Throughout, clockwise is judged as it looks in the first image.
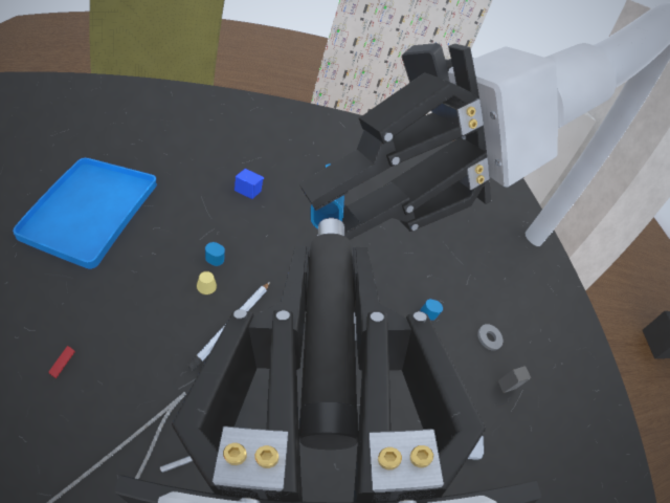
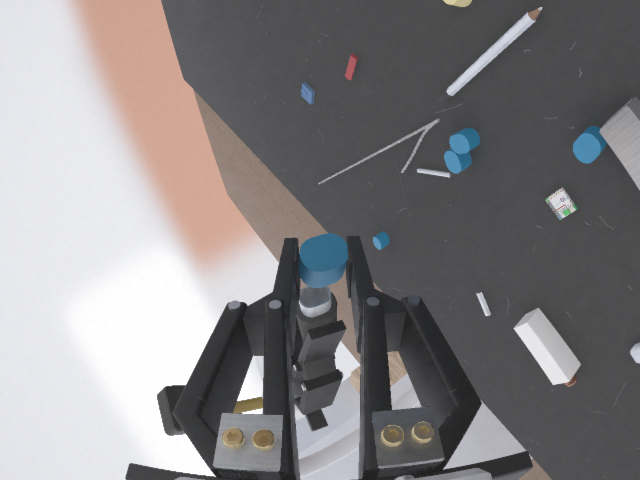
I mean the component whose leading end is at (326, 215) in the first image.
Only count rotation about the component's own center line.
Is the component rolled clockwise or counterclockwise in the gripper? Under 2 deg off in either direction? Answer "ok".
clockwise
